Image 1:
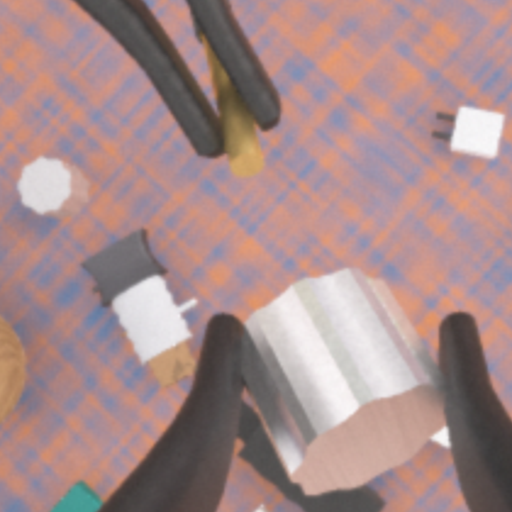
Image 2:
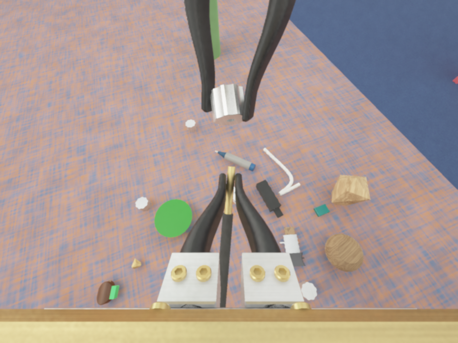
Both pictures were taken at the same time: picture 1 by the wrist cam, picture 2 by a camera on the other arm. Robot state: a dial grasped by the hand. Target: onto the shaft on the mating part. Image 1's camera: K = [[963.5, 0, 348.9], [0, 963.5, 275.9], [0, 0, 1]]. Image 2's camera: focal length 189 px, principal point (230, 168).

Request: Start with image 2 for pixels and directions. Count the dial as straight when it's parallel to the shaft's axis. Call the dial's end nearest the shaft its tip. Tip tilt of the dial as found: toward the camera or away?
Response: As found, the tip is tilted 6° toward the camera.
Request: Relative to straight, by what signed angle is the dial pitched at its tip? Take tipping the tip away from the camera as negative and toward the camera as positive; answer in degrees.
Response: +6°
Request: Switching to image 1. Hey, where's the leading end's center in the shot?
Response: (310, 325)
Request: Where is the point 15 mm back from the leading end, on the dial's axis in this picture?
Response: (358, 410)
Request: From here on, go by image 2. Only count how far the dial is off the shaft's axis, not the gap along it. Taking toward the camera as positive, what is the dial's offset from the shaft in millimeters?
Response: -1.4 mm
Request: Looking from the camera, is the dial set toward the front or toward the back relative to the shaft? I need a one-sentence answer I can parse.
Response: It is set toward the back.
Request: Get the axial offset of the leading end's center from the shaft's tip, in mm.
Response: 32.1
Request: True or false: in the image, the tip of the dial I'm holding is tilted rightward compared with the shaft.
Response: True
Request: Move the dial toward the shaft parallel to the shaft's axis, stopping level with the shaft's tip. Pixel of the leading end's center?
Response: (227, 166)
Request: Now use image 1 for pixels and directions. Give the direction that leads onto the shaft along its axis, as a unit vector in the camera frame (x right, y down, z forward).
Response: [-0.23, -0.78, 0.58]
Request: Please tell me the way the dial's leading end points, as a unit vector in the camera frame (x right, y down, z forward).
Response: [-0.44, -0.73, 0.52]
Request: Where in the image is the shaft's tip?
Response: (247, 165)
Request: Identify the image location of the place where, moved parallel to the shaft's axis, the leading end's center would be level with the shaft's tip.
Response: (269, 161)
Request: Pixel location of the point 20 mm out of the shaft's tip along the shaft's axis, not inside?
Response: (270, 262)
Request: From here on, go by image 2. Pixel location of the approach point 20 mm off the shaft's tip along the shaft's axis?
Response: (234, 137)
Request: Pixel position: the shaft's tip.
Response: (231, 166)
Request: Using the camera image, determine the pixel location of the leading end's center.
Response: (230, 120)
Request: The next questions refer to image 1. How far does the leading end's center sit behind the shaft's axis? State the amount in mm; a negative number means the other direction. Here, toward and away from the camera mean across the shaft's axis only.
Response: 0.4
